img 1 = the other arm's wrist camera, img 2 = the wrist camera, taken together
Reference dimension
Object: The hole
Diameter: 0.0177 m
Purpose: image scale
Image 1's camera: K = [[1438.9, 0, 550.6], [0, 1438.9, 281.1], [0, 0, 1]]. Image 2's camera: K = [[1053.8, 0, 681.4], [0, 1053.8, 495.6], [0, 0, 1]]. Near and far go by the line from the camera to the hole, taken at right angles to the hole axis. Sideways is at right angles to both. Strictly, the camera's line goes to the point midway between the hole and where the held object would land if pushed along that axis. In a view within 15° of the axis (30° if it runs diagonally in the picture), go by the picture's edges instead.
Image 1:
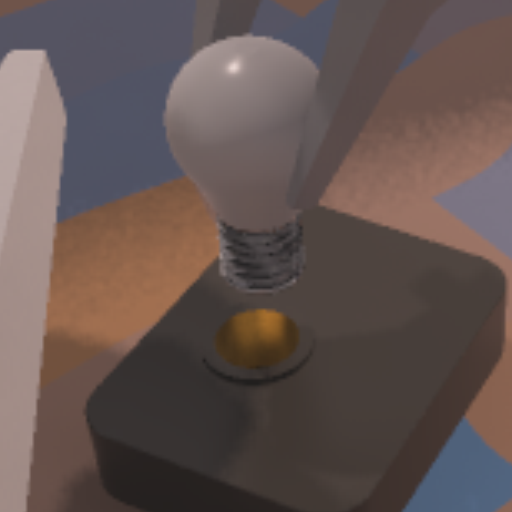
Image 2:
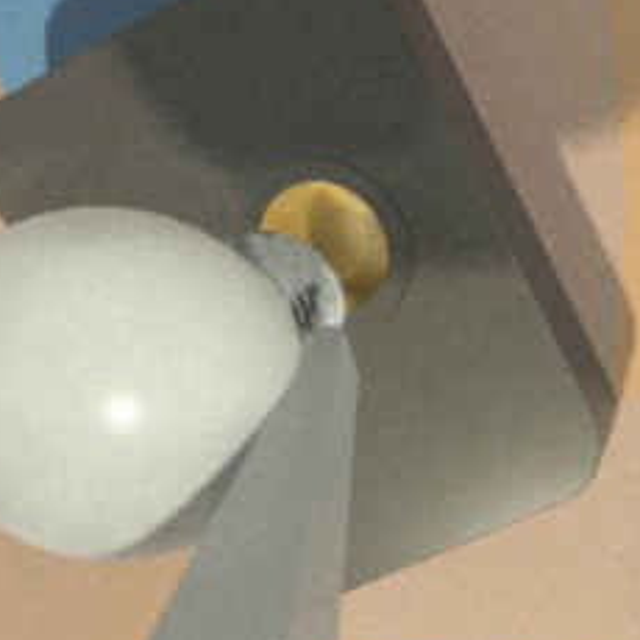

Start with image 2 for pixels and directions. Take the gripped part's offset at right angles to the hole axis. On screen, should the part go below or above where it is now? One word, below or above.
above
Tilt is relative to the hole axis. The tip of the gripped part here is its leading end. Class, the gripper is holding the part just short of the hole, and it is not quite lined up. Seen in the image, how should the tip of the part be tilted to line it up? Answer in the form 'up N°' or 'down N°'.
down 2°
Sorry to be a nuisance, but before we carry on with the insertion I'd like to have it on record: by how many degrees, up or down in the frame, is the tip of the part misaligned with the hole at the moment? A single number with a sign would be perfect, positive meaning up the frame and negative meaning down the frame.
+2°
